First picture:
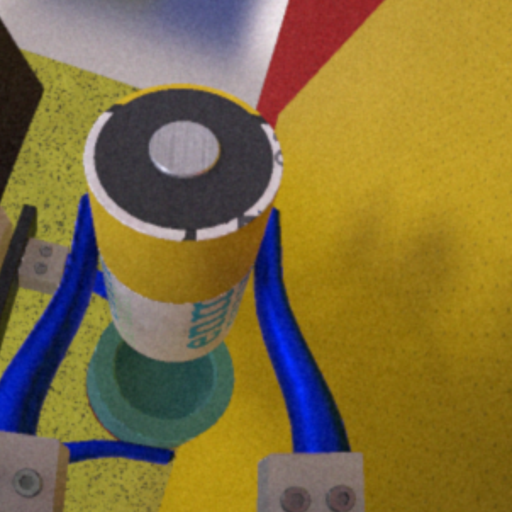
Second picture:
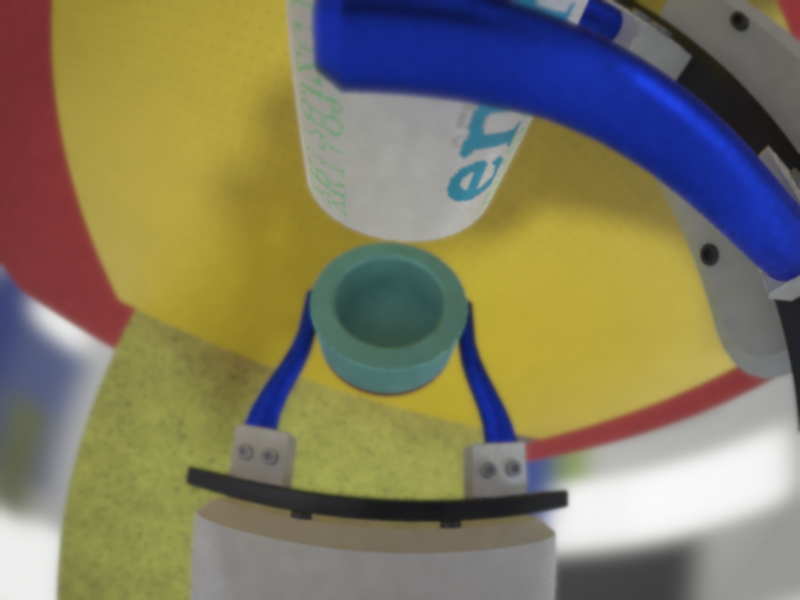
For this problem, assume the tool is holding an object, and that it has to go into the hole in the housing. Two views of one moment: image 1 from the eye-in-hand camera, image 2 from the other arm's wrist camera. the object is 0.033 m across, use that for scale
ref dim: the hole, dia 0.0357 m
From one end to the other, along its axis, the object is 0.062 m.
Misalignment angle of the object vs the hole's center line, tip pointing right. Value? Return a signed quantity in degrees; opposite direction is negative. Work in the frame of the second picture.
-3.3
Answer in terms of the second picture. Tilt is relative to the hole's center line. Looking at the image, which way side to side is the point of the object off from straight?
Left
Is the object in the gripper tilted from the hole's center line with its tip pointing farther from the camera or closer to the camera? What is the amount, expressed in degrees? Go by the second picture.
Farther, 13.3°
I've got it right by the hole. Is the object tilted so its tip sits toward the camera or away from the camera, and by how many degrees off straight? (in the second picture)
Tip away from the camera, 13.3°
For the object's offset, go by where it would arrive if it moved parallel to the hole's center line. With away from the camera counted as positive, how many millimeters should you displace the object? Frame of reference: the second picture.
12 mm
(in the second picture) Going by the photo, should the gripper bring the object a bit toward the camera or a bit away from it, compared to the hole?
A bit away from the camera, 12 mm.
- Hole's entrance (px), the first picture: (166, 369)
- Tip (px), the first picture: (173, 301)
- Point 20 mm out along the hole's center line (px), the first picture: (181, 351)
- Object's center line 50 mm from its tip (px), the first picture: (181, 190)
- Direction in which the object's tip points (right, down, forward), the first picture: [-0.08, 0.55, 0.83]
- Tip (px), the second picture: (401, 165)
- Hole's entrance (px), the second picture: (389, 296)
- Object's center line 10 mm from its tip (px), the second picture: (408, 120)
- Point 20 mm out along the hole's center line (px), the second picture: (392, 252)
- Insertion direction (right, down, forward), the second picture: [-0.06, 0.59, 0.80]
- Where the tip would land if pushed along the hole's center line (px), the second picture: (389, 327)
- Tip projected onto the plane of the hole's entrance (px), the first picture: (133, 363)
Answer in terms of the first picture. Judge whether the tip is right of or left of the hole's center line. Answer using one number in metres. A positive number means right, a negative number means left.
-0.012
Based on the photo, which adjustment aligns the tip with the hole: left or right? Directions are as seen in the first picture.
Right
